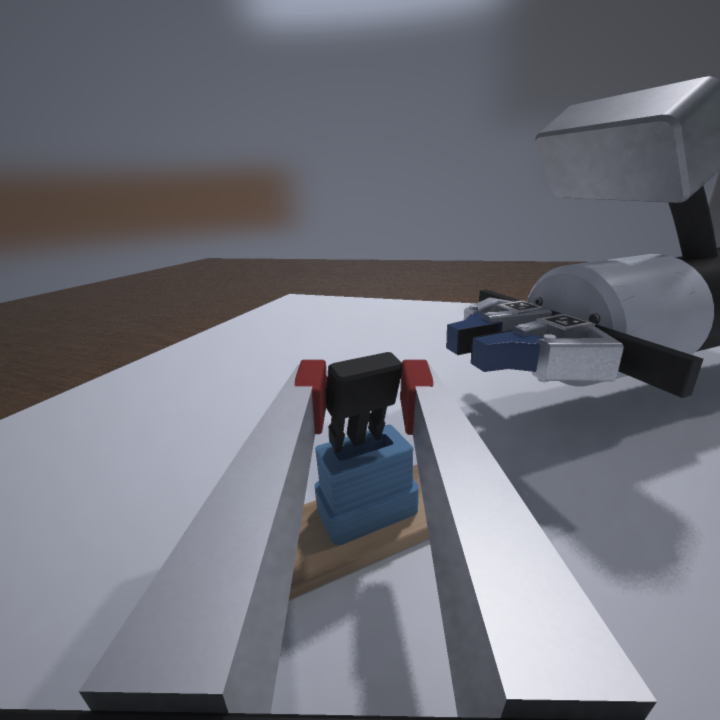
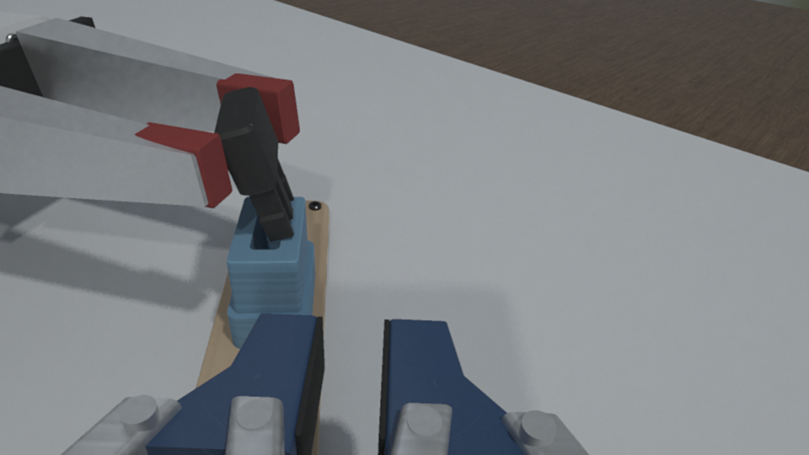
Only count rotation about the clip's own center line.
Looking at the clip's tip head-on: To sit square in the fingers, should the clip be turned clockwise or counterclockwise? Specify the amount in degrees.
Counterclockwise, 28.4°

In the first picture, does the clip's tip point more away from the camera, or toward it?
Away

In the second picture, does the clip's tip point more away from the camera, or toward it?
Away

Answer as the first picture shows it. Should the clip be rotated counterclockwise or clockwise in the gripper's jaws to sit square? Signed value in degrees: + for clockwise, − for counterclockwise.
28.4
